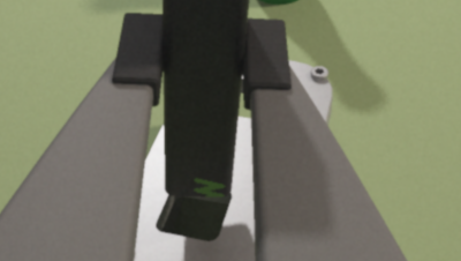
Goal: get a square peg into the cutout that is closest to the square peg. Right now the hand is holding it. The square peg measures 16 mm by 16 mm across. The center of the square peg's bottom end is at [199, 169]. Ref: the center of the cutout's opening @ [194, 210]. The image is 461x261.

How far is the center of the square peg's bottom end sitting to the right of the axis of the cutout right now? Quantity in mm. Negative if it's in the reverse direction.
2.3
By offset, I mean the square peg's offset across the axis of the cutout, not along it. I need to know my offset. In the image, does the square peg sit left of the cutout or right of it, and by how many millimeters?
Right of it, 2.3 mm
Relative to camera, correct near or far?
Near
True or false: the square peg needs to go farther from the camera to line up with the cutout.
False
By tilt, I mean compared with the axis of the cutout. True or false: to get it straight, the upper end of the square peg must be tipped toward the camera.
False
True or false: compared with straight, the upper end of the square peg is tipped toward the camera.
True
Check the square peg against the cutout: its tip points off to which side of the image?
Left
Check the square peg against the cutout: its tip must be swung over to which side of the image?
Right
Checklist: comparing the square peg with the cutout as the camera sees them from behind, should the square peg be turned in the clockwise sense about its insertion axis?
Yes
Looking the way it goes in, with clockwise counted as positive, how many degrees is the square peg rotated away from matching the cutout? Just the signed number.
-16
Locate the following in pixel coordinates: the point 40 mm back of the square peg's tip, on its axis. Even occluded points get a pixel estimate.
[204, 43]
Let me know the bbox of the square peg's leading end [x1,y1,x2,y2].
[163, 144, 231, 197]
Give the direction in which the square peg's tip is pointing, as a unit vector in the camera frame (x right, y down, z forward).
[-0.09, 0.75, 0.65]
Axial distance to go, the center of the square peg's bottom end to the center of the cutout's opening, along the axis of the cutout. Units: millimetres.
12.5 mm
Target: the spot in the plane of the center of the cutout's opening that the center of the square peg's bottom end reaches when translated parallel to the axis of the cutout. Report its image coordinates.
[202, 202]
